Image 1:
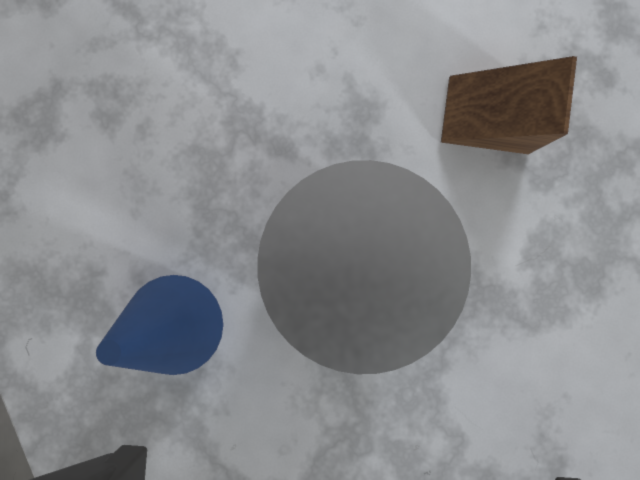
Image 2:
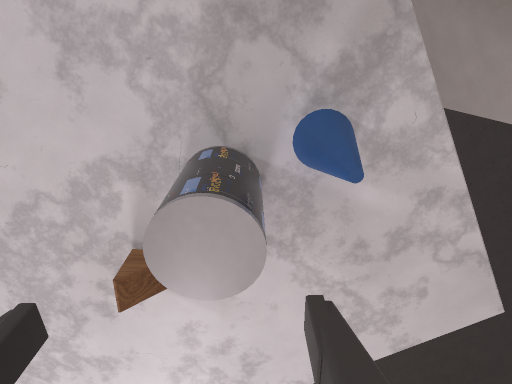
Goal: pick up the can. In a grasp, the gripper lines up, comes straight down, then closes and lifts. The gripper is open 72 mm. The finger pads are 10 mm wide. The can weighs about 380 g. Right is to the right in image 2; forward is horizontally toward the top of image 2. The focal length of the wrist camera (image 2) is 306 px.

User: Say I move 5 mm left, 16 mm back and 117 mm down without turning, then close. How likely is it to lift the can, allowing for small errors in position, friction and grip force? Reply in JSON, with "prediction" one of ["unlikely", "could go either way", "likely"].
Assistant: {"prediction": "could go either way"}
